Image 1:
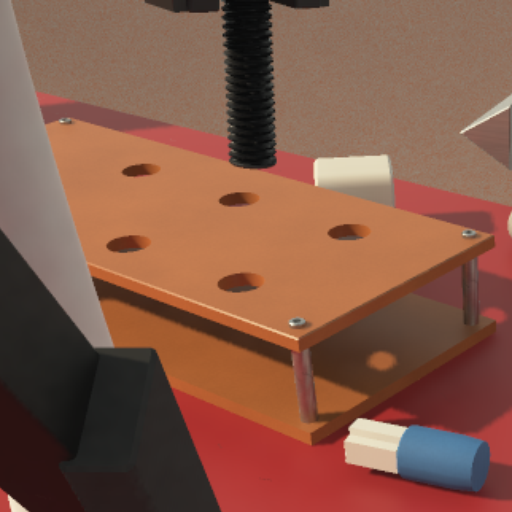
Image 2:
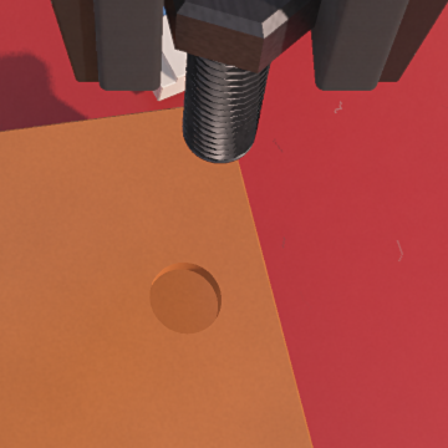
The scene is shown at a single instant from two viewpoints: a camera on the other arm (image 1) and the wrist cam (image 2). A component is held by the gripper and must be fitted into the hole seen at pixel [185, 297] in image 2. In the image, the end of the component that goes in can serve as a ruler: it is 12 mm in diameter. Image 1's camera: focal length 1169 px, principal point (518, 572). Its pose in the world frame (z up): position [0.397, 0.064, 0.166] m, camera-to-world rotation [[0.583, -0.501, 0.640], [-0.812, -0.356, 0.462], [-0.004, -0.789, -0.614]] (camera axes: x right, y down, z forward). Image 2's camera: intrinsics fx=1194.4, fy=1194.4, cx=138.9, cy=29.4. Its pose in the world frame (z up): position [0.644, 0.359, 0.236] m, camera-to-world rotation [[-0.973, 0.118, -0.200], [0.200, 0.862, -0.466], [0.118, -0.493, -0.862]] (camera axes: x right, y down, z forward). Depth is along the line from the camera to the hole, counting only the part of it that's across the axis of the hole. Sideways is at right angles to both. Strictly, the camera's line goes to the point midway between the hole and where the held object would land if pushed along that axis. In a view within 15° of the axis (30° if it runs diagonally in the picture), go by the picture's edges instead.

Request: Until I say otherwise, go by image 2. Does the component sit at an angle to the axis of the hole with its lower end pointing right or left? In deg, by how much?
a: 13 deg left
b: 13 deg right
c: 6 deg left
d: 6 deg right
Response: d
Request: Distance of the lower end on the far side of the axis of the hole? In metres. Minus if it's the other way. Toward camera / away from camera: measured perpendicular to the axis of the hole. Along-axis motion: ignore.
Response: 0.0142
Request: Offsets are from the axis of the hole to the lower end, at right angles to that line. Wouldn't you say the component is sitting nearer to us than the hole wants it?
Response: No
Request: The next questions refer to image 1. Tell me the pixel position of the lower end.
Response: (252, 163)
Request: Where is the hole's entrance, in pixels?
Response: (241, 282)
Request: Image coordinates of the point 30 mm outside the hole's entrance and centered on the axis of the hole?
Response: (223, 173)
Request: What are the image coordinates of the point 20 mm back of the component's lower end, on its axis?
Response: (249, 77)
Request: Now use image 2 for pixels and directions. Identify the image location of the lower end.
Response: (218, 130)
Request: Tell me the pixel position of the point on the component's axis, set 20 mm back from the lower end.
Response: (227, 71)
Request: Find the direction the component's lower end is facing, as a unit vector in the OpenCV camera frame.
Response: [0.00, 0.50, 0.87]
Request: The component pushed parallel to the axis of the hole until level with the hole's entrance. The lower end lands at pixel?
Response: (184, 214)
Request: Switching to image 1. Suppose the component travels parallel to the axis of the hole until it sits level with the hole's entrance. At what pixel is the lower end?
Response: (272, 300)
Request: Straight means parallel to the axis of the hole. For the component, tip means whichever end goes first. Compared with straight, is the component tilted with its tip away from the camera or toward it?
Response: It's tilted with its tip toward the camera.
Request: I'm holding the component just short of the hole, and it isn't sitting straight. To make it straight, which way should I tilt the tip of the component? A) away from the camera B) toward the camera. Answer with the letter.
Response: A
